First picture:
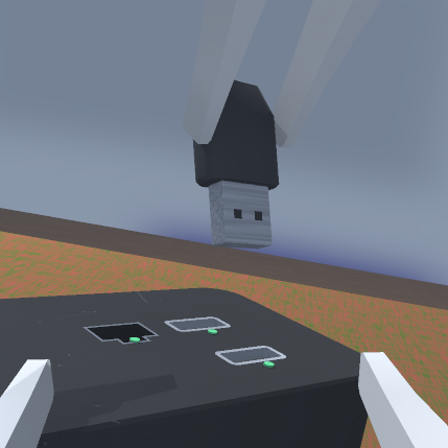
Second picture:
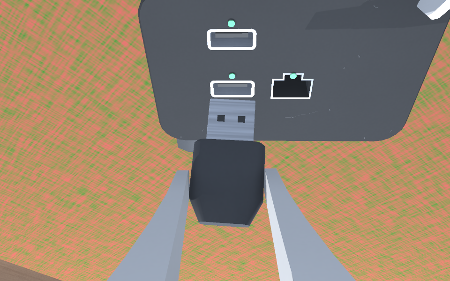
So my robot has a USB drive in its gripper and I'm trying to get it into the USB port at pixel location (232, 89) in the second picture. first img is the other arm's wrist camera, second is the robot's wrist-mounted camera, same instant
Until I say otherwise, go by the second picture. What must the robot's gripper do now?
Tilt the USB drive's rear end 2 degrees to the right and 24 degrees toward the viewer, pivoting on its leading end. Shift the USB drive 11 mm away from the viewer. Then guide it straight in.
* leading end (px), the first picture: (242,245)
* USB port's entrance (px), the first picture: (198,324)
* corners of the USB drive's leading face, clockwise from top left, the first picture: (211,246), (226,242), (273,245), (258,249)
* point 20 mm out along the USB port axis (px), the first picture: (211,234)
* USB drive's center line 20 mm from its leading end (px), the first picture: (235,146)
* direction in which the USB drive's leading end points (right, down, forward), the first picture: [0.07, 0.99, -0.08]
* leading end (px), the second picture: (232,102)
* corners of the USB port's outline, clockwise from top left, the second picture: (213,82), (251,82), (251,94), (213,94)
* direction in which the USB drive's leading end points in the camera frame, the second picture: [0.07, -0.93, 0.35]
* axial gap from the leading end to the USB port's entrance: 20 mm
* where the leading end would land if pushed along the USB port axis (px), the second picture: (234,60)
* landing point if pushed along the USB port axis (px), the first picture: (226,342)
